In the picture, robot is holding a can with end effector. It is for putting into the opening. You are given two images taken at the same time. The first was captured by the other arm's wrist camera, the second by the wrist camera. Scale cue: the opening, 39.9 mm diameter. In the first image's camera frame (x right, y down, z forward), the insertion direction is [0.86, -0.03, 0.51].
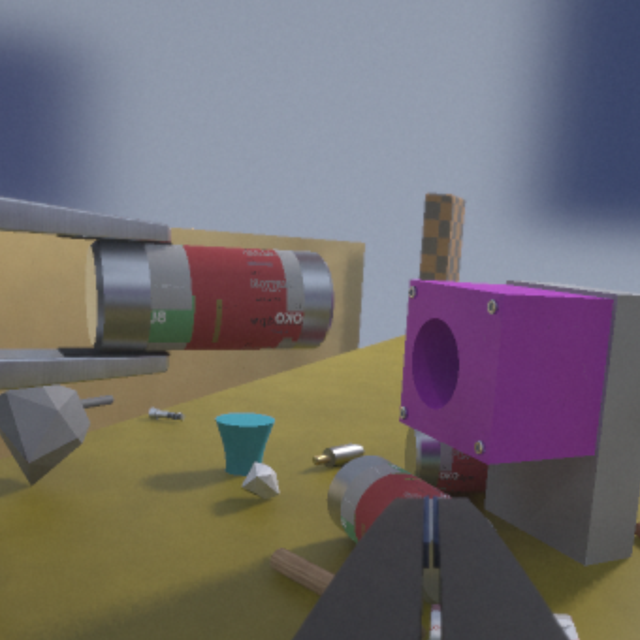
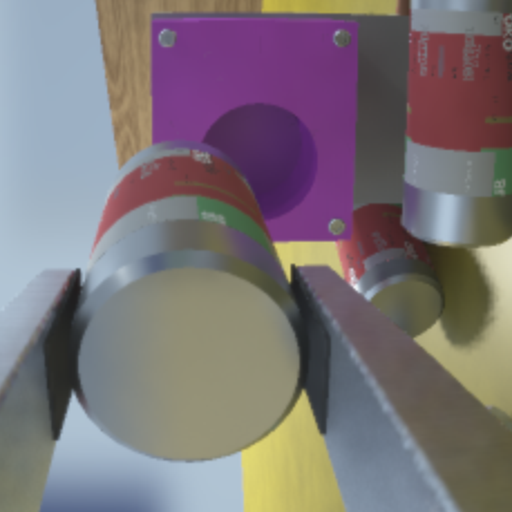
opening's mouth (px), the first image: (434, 363)
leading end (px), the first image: (317, 300)
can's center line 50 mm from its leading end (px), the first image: (188, 298)
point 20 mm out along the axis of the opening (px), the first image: (394, 364)
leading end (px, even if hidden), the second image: (180, 211)
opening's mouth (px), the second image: (258, 163)
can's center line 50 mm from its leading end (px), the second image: (184, 287)
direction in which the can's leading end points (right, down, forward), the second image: [-0.07, -0.28, 0.96]
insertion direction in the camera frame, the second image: [-0.05, -0.25, 0.97]
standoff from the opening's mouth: 56.0 mm
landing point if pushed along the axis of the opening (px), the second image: (180, 165)
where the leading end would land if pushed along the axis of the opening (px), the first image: (438, 305)
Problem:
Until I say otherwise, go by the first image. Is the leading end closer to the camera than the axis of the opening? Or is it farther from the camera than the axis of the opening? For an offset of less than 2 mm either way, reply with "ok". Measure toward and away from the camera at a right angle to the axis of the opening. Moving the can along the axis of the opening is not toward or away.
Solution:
closer
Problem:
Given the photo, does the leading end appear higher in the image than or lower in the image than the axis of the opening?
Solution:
higher
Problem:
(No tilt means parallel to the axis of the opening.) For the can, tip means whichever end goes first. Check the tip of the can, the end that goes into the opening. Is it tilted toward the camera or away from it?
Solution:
Toward the camera
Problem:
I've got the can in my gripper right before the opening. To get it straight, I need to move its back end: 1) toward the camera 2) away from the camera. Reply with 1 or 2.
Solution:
1
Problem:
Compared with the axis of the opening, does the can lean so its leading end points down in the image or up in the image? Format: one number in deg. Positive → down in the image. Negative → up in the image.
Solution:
-1
